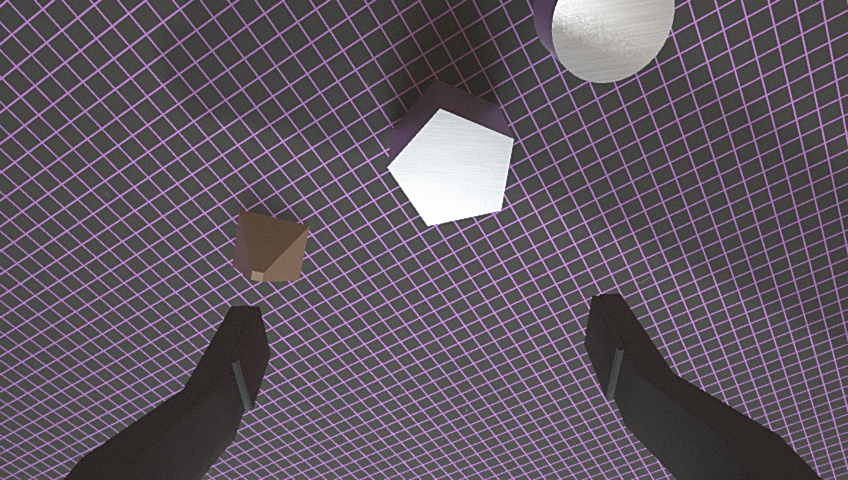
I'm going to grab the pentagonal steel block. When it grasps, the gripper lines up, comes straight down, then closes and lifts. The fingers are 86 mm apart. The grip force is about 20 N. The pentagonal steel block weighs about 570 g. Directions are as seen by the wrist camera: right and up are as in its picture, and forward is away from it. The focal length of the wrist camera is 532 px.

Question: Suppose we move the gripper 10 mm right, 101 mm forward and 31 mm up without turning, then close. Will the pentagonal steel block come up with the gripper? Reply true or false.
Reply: false

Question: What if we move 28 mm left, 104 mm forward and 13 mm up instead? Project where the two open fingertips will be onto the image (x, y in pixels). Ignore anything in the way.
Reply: (271, 263) and (457, 257)

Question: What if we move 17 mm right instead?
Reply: (330, 330) and (652, 319)

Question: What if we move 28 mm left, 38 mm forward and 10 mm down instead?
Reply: (217, 340) and (471, 331)

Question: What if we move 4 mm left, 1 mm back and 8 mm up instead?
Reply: (250, 300) and (574, 290)
